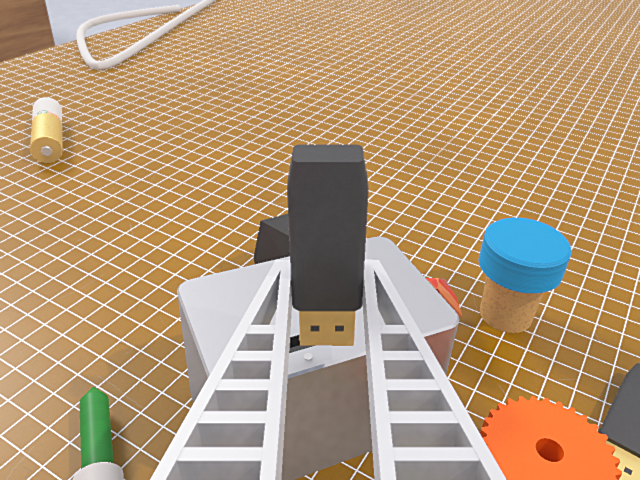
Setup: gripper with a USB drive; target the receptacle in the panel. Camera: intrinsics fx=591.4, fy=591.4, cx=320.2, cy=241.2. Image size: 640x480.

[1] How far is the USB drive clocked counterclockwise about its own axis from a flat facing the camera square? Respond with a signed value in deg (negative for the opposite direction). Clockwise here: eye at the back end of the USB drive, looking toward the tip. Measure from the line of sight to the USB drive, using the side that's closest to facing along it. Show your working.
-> Across its tip, its midline runs from [300, 338] to [353, 339]
Square to the camera, that would run from [300, 338] to [353, 339]
So it's rolled about 0°
So: 0
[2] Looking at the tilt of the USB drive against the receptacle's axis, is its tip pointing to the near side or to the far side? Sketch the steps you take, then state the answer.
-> Tip at [326, 338]
30 mm back along its center line: [327, 232]
If it were straight, that would be at [333, 228]
The difference has a component of 3.5 px to the near side
At about 2.93 px/mm, that's 3.5 / 2.93 = 1.2 mm
Its back end leans asin(1.2 / 30) = 2° that way, so its tip points to the far side
So: Far side
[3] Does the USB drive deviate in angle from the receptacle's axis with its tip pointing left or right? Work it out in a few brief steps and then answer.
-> Tip at [326, 338]
30 mm back along its center line: [327, 232]
If it were straight, that would be at [333, 228]
The difference has a component of 6.3 px left
At about 5.16 px/mm, that's 6.3 / 5.16 = 1.2 mm
Its back end leans asin(1.2 / 30) = 2° that way, so its tip points right
So: Right
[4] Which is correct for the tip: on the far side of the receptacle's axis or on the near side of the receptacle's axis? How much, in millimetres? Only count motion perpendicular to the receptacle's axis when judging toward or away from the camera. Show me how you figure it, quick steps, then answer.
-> Tip at [326, 338], receptacle at [299, 342]
Gap along the axis ≈ 6.4 mm
Pushed straight in, it lands at [325, 358]
Its miss has a component of 15.4 px to the near side
Scale that way ≈ 3.13 px/mm
Offset = 15.4 / 3.13 = 4.9 mm
So: 4.9 mm to the near side
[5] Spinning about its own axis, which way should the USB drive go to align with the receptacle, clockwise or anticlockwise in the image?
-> It should go anticlockwise.
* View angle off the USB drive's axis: 43°
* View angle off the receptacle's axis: 45°
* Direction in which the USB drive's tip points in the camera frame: [0.00, 0.79, 0.62]
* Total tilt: 3°
